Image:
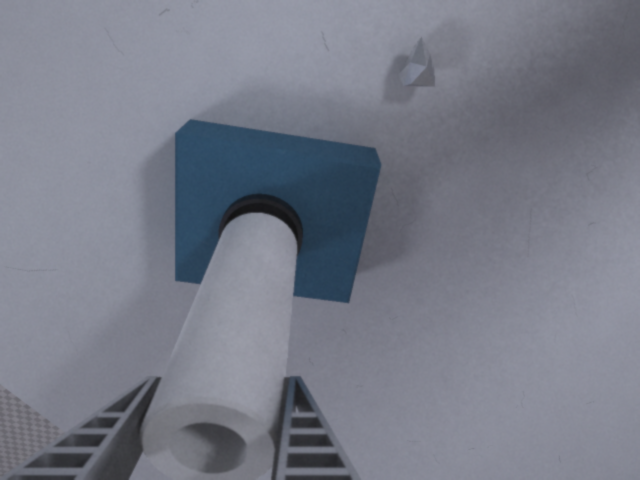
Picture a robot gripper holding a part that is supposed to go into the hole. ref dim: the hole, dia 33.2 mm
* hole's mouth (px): x=260, y=237
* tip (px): x=258, y=247
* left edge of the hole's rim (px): x=223, y=228
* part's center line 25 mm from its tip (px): x=250, y=280
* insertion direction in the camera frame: [0.00, -0.48, 0.88]
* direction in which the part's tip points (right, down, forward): [0.00, -0.48, 0.88]
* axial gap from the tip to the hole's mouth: 6.6 mm
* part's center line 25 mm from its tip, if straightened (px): x=250, y=280
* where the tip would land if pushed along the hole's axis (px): x=260, y=240
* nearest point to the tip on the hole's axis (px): x=258, y=244
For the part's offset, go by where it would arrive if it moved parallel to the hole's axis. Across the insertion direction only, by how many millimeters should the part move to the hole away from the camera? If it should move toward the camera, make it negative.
-1.4 mm
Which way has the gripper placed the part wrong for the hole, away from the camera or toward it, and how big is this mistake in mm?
Away from the camera, 1.4 mm.
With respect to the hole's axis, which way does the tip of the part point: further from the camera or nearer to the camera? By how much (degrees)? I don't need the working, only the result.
0°
